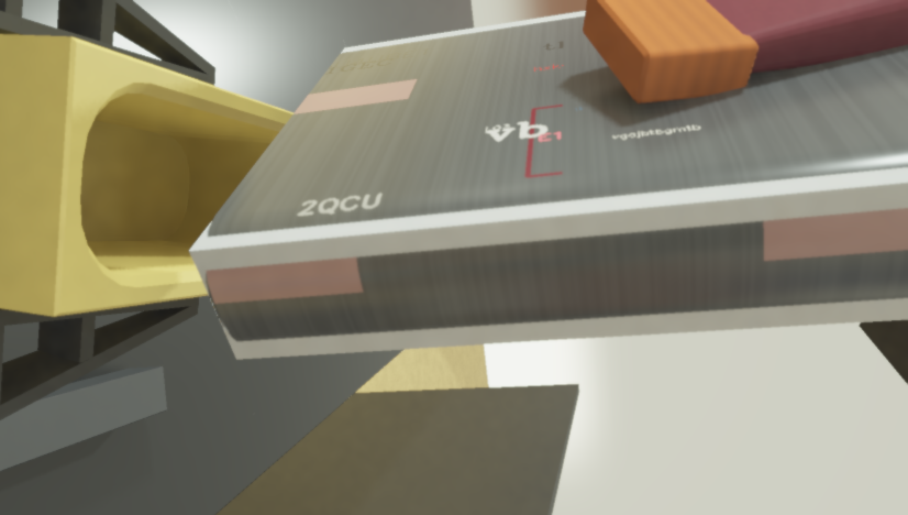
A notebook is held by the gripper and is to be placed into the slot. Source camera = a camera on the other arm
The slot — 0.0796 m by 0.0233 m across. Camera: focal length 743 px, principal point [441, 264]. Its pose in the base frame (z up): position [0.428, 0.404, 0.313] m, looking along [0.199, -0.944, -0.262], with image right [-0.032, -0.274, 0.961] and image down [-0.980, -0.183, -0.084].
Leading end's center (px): [301, 171]
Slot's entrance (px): [263, 197]
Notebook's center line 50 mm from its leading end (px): [619, 134]
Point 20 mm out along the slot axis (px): [375, 208]
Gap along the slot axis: 7 mm
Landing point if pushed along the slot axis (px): [260, 168]
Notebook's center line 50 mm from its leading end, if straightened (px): [617, 198]

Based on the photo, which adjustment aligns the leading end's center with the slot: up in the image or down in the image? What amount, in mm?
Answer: Down, 5 mm

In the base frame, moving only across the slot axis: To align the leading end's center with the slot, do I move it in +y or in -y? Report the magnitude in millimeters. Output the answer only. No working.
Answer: -y, 3 mm

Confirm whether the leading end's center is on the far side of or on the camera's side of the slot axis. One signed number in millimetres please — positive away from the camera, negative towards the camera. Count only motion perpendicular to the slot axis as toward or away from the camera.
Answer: -2

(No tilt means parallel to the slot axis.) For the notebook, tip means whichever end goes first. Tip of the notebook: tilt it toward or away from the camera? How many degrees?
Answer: Away, 3°

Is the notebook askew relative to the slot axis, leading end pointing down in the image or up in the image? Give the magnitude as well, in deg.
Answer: Down, 11°

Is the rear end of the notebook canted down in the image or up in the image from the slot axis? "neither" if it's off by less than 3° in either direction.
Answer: Up

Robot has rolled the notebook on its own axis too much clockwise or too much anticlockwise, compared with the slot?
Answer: anticlockwise

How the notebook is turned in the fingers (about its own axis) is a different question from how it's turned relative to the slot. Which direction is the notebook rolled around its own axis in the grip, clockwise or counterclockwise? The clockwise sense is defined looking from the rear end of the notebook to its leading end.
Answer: Clockwise

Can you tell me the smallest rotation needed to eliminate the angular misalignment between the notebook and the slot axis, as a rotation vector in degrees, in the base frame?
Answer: [-1, -11, -1]

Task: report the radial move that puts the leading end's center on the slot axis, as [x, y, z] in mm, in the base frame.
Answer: [-4.2, -2.7, -0.9]

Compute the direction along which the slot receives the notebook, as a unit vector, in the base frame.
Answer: [0.19, 0.03, -0.98]
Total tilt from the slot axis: 11°
